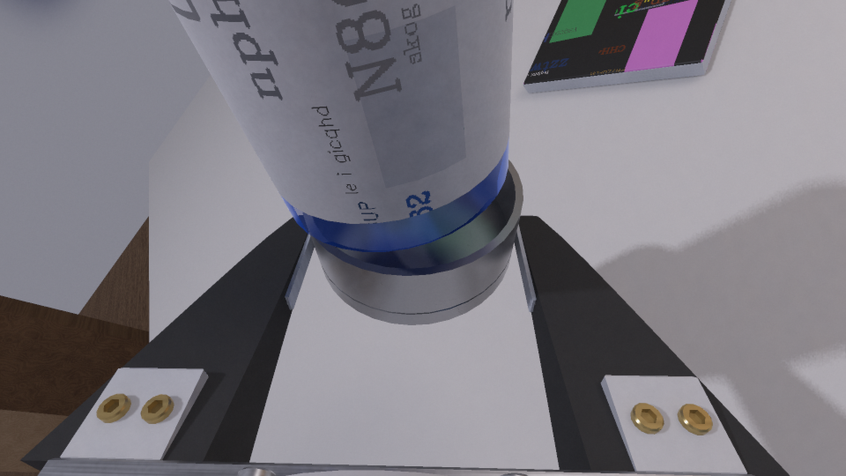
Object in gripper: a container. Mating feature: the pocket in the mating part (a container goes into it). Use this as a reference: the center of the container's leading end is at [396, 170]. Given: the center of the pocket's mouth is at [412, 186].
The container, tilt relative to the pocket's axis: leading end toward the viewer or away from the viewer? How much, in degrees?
0 degrees
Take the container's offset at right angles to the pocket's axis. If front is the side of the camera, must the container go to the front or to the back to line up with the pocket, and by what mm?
To the back, 6.6 mm.
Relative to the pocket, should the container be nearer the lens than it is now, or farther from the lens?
Farther
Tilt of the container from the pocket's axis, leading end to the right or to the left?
Right
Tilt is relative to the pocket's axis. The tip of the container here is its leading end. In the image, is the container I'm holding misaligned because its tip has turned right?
Yes
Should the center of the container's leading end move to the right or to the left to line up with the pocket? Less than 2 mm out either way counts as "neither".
Right
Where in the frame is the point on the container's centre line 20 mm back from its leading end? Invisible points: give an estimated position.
[377, 96]
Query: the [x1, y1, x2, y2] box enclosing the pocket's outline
[310, 127, 515, 267]
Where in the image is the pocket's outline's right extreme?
[512, 178]
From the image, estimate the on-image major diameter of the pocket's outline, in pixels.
205
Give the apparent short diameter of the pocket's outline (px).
140
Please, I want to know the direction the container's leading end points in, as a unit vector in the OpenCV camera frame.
[0.14, 0.64, 0.76]
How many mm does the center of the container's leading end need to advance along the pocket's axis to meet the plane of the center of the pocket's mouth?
11.4 mm
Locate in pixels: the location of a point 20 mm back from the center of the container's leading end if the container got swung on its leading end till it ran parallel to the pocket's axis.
[389, 95]
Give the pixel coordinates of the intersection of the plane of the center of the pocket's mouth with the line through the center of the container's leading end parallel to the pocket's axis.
[399, 203]
